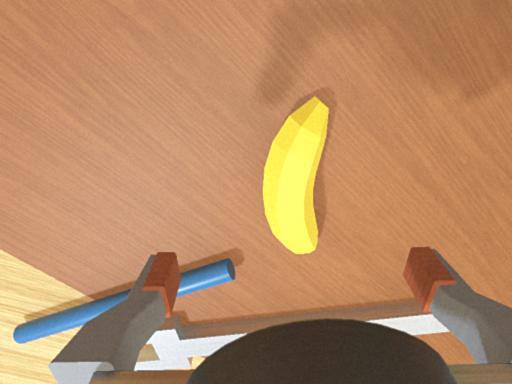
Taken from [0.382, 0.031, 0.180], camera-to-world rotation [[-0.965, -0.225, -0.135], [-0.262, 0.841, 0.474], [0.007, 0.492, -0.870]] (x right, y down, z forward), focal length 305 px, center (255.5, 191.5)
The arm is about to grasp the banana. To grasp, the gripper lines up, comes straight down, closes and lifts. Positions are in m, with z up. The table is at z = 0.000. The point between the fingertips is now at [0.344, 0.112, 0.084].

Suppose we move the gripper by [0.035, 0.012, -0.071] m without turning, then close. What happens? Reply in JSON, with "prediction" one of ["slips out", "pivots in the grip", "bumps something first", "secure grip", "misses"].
{"prediction": "bumps something first"}

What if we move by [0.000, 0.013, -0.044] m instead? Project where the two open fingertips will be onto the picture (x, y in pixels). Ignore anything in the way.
[192, 227] and [360, 224]

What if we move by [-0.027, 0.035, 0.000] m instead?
[224, 329] and [420, 325]
